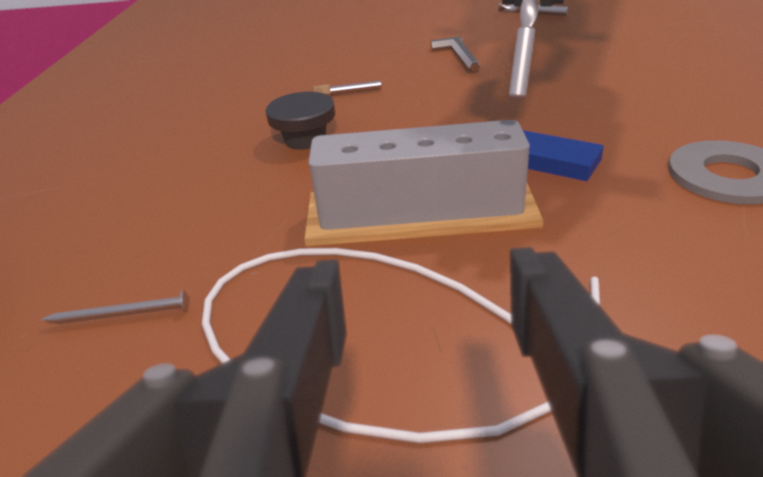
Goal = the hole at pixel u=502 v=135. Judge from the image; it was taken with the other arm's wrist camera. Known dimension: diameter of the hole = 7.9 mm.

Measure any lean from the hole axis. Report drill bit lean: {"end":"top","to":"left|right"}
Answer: {"end":"top","to":"right"}

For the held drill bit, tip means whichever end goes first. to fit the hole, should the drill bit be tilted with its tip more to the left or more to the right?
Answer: right

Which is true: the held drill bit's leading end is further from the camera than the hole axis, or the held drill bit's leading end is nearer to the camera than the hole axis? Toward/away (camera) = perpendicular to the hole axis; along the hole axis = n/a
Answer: Nearer

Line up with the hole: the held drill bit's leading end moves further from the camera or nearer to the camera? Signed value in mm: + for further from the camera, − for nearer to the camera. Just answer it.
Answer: +6.0

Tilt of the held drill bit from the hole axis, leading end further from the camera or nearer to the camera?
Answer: Nearer

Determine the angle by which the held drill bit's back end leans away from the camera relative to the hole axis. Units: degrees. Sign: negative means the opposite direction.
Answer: +28

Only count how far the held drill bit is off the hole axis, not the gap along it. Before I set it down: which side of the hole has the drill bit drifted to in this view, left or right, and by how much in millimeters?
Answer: Right, 5.9 millimeters
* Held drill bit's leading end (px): [517, 96]
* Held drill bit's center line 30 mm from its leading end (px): [526, 27]
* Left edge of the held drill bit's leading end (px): [510, 96]
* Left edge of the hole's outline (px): [493, 135]
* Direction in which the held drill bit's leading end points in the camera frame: [-0.11, 0.98, 0.16]
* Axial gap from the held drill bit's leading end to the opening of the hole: 22.3 mm
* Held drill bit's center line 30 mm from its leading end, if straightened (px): [521, 29]
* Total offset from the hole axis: 8.4 mm
